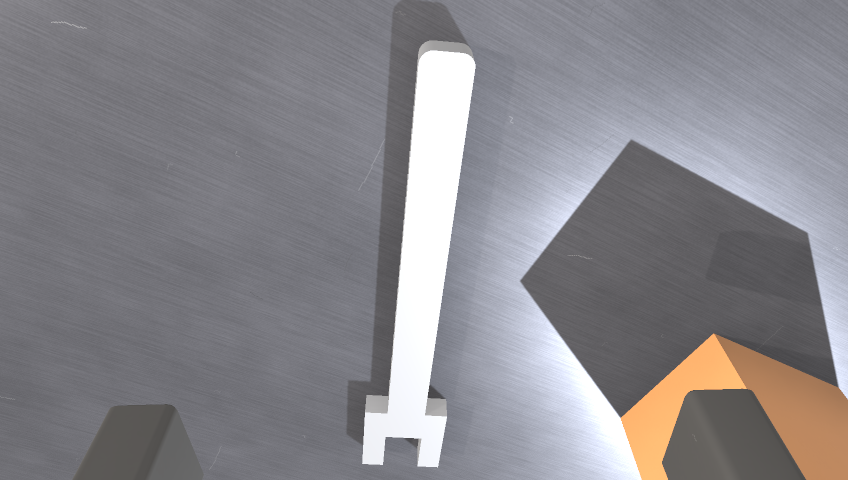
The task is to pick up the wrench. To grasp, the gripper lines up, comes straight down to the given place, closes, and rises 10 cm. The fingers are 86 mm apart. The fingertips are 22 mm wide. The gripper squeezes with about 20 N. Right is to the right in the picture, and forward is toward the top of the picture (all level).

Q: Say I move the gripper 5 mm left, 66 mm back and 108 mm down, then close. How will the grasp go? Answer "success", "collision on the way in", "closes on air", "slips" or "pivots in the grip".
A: success
